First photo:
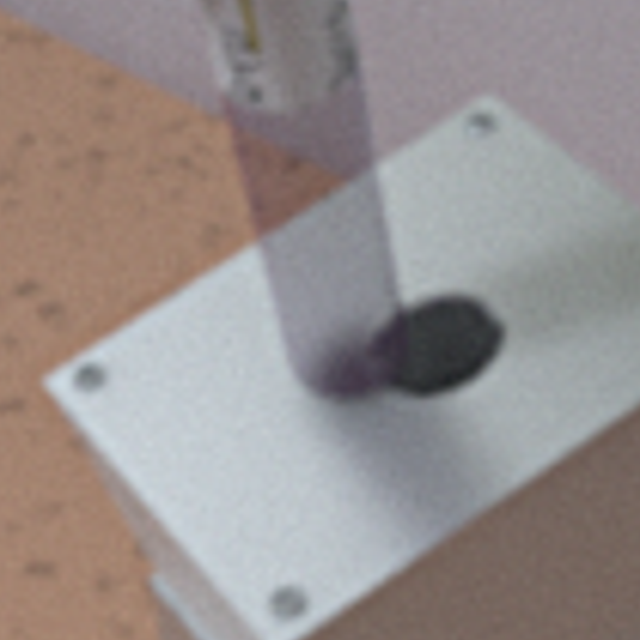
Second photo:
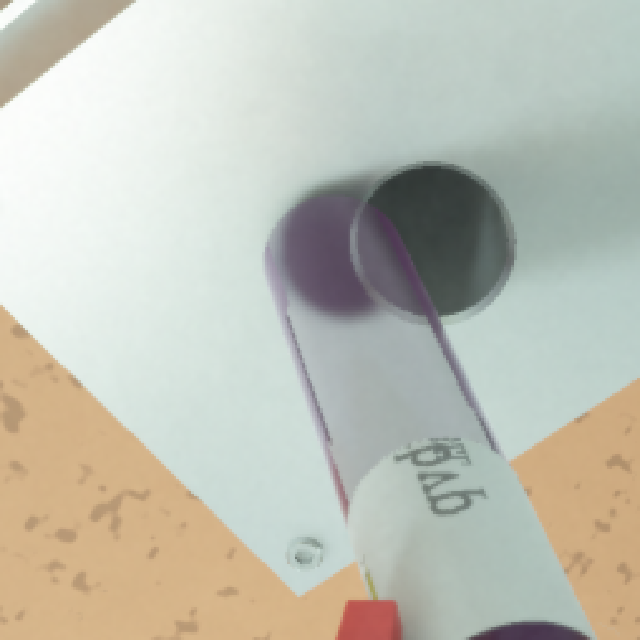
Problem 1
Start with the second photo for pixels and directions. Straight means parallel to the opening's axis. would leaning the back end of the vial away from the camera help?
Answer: no
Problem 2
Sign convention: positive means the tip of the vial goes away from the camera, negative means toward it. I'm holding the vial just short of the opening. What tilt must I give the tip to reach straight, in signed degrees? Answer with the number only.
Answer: 3.5
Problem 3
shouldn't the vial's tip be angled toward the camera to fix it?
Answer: no
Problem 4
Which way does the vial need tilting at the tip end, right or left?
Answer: Right
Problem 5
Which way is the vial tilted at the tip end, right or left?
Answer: Left
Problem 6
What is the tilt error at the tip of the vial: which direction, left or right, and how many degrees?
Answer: Left, 7.8°
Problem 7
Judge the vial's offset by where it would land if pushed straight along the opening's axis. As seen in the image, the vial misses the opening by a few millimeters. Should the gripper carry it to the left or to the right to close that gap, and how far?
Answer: To the right, 12.1 mm
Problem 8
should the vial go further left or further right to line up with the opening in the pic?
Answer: further right
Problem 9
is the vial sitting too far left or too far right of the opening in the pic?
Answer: too far left
